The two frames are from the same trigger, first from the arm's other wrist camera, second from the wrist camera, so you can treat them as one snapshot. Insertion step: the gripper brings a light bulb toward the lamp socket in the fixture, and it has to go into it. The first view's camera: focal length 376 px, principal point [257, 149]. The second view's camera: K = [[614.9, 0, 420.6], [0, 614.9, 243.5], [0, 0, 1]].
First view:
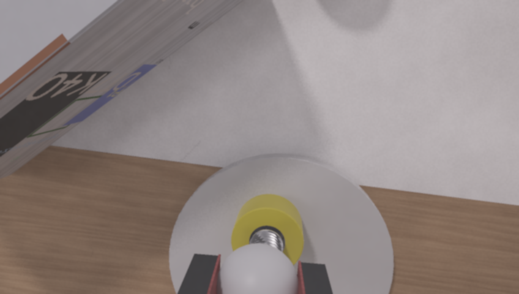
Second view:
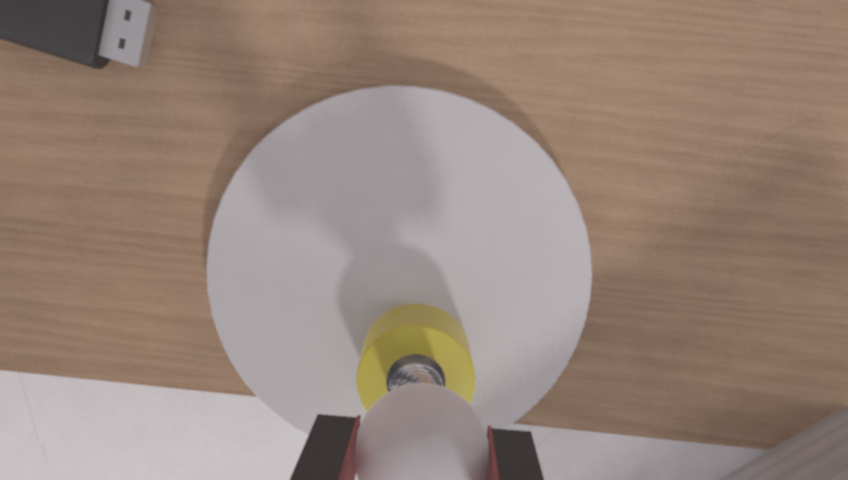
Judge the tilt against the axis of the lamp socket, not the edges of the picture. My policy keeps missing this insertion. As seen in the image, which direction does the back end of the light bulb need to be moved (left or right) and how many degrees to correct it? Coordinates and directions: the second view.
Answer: Left, 3 degrees

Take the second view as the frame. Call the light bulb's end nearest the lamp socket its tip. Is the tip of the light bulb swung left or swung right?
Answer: It's swung left.

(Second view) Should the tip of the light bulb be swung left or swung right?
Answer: It should be swung right.
